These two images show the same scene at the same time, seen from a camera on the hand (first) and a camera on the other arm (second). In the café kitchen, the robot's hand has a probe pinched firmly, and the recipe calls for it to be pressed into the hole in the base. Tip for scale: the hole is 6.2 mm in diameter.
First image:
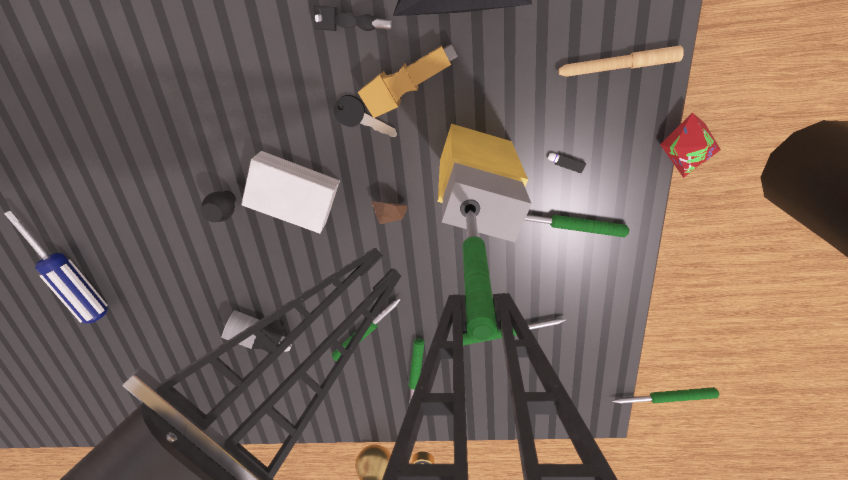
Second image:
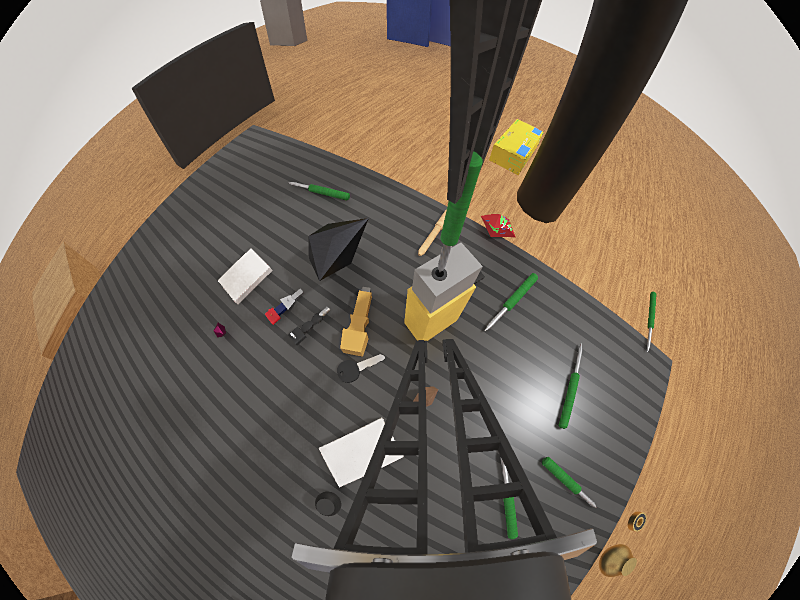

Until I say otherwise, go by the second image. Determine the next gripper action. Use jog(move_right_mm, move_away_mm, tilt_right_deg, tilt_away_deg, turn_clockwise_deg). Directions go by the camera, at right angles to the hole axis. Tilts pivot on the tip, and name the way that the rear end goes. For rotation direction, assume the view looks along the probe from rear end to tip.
jog(0.0, 0.0, 0, 0, 0)
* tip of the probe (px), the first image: (470, 210)
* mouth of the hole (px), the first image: (470, 209)
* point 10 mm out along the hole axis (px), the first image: (471, 217)
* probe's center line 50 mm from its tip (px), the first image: (475, 259)
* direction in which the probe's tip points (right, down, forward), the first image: [0.05, -0.47, 0.88]
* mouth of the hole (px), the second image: (439, 273)
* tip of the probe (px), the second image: (439, 272)
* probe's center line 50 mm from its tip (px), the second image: (452, 226)
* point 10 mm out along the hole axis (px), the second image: (441, 265)
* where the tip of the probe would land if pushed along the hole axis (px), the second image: (439, 273)
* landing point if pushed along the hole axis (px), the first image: (470, 209)
